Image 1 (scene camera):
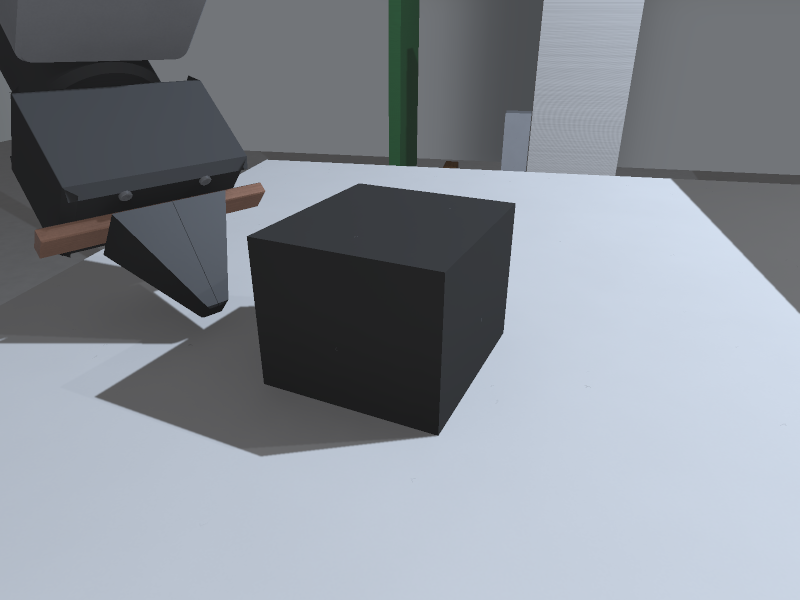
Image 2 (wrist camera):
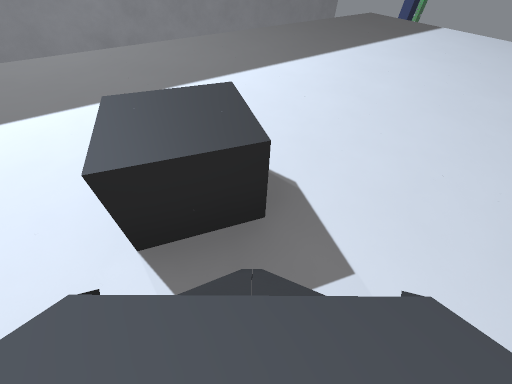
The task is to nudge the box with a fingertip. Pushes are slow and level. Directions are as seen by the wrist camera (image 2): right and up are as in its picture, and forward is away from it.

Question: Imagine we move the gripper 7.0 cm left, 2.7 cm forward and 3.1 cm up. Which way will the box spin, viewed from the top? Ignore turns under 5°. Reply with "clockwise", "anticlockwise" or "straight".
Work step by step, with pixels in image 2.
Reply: The push goes from [251, 278] to [131, 207].
In image 2, it goes mostly left.
The center of mass is at [187, 160]. Projected to the push's height, it's at [193, 180].
The push's line passes below the center of mass.
Pushing left, below the center of mass, turns it clockwise.
Answer: clockwise

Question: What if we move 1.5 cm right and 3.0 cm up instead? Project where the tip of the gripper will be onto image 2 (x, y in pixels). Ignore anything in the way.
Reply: [284, 212]
